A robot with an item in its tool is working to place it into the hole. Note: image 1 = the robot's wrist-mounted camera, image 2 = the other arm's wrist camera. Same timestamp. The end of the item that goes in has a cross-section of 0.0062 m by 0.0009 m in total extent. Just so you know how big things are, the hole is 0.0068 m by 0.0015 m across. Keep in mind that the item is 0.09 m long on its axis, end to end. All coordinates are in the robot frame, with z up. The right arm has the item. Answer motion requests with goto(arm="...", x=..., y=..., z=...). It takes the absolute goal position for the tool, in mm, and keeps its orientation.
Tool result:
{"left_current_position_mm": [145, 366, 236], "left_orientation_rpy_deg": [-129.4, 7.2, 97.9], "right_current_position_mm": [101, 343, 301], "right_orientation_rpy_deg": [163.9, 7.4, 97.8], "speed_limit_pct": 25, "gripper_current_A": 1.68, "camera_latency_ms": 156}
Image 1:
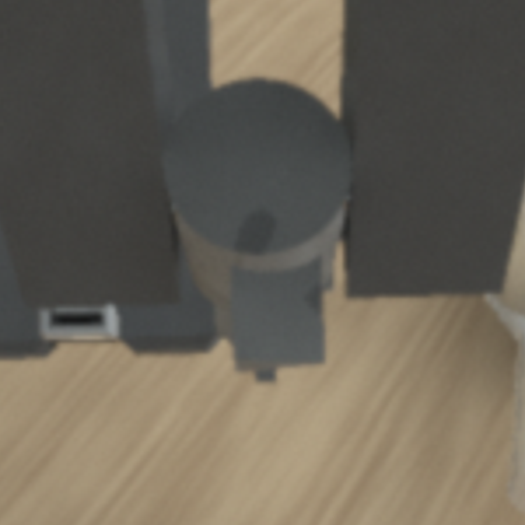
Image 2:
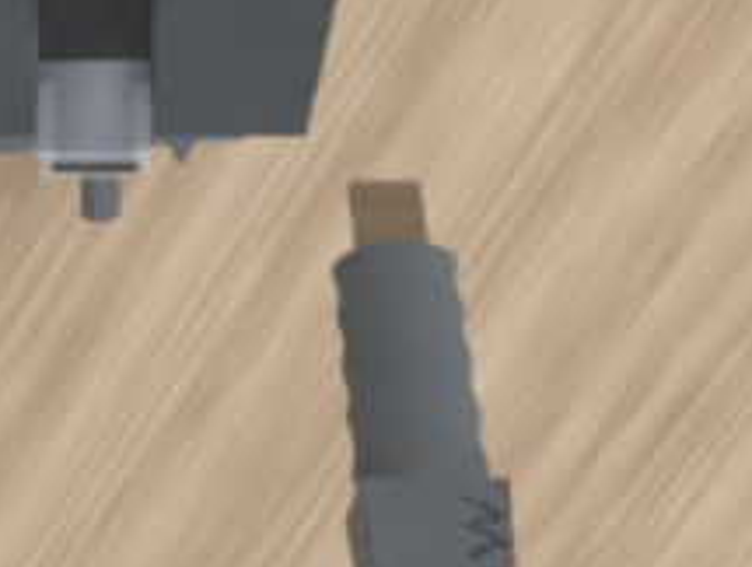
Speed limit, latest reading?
25%
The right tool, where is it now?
[101, 343, 301]
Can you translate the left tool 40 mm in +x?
goto(arm="left", x=185, y=366, z=236)
